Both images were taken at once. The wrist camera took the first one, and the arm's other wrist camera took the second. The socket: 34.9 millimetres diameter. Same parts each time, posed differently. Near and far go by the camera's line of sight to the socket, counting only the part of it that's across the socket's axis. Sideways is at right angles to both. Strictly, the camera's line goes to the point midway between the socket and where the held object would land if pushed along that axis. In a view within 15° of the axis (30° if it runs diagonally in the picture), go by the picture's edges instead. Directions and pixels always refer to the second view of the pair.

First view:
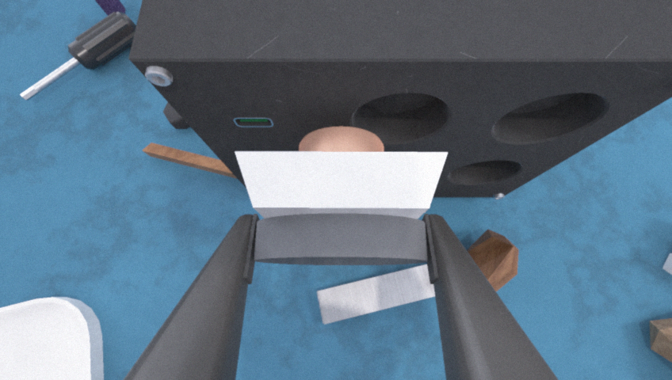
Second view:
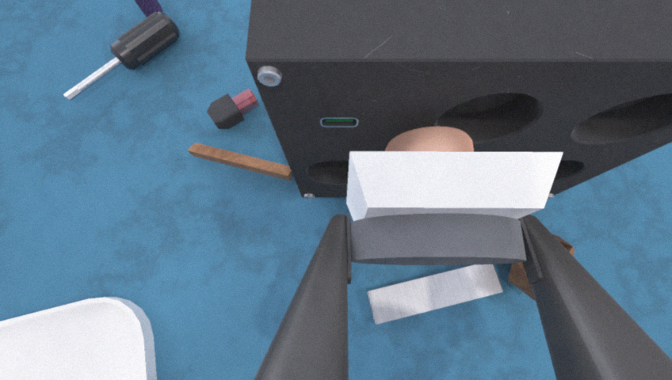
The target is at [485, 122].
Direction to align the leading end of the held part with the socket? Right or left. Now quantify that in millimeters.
20.7 mm right
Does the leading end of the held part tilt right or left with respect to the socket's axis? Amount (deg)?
0 deg
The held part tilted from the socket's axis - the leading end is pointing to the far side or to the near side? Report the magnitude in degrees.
0 deg
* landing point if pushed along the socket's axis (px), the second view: [425, 125]
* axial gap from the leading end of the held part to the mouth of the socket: 8.4 mm

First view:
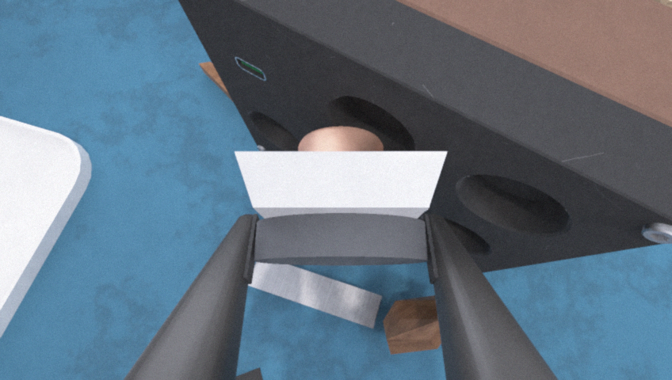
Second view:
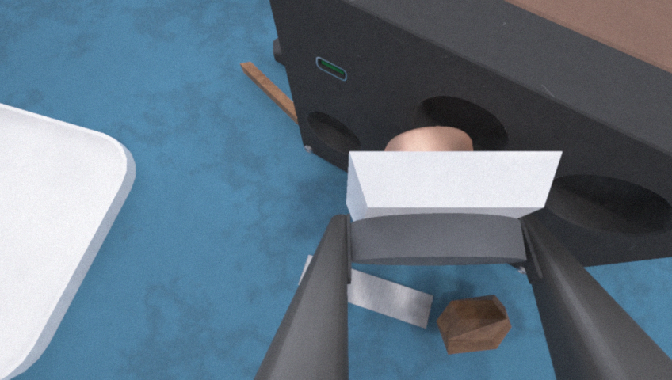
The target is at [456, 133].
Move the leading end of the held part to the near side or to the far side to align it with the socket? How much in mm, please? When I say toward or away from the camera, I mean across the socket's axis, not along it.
2.0 mm to the near side
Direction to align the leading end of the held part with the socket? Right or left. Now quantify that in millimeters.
7.1 mm right
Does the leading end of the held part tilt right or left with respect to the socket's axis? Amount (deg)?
31 deg left
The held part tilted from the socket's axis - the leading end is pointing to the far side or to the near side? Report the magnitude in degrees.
2 deg to the near side
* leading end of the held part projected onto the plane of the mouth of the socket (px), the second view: [437, 127]
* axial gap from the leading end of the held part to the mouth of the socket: 9.0 mm

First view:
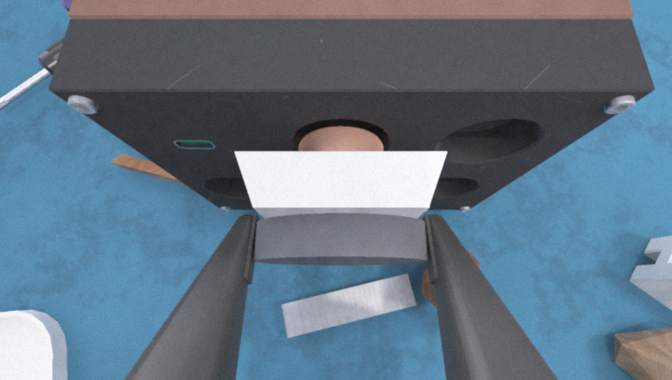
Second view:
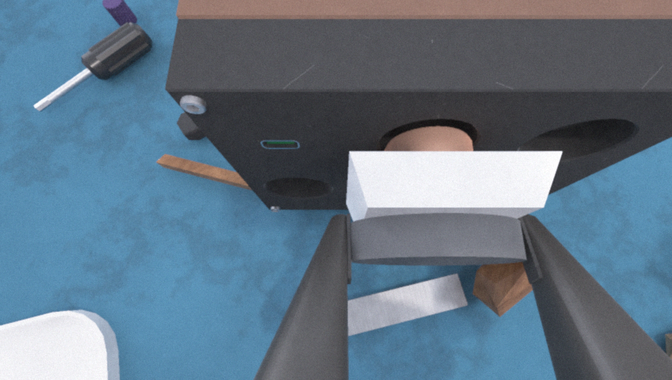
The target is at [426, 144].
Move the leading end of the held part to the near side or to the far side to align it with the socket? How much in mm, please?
0.0 mm
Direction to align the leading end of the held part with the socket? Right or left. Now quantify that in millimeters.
0.0 mm
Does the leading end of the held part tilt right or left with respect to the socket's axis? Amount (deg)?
0 deg
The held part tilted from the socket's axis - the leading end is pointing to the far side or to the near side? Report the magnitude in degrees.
0 deg
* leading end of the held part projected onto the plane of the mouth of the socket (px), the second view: [426, 144]
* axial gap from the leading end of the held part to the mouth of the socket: 0.6 mm

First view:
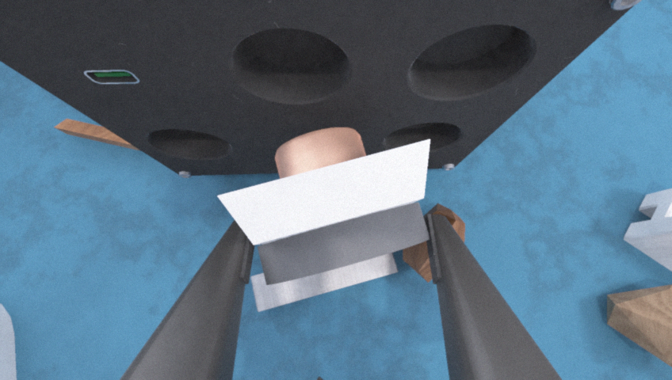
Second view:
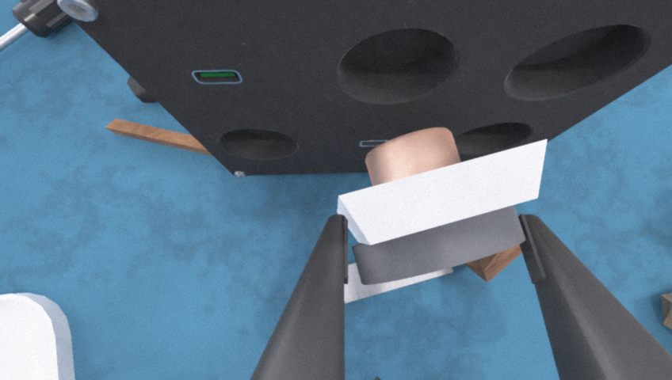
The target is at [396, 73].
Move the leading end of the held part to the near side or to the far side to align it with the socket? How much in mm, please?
20.9 mm to the near side
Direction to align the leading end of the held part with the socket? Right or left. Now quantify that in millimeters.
1.2 mm left
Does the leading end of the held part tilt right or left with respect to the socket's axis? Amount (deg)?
12 deg left
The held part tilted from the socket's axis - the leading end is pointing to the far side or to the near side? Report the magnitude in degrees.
9 deg to the near side
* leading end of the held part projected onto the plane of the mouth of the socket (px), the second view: [402, 106]
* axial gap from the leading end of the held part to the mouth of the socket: 14.9 mm
